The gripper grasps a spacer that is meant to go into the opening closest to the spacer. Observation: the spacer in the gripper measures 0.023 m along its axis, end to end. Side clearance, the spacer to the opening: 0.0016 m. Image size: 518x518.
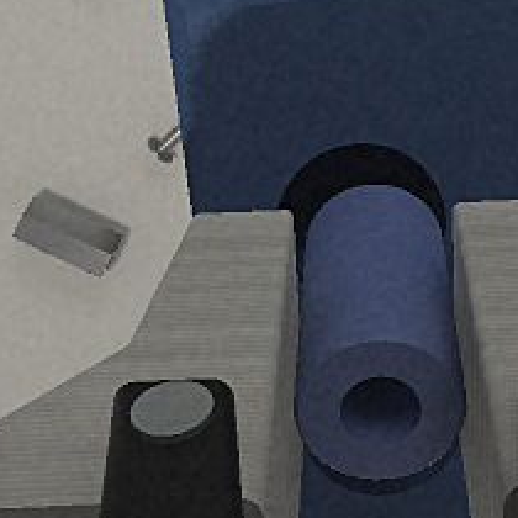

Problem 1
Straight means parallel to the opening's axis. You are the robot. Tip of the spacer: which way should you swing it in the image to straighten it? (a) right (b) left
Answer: b
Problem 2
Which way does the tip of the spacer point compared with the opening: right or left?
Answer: Right
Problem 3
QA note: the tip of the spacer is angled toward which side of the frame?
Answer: Right
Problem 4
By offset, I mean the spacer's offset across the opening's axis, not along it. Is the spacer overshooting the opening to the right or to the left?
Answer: right
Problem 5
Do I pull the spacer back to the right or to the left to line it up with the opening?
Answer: left
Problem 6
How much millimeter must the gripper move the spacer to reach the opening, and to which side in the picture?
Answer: 1.0 mm to the left
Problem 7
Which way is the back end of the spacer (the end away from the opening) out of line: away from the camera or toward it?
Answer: Away from the camera
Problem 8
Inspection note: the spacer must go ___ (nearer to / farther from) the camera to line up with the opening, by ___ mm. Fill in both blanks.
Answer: Nearer to, 1.8 mm
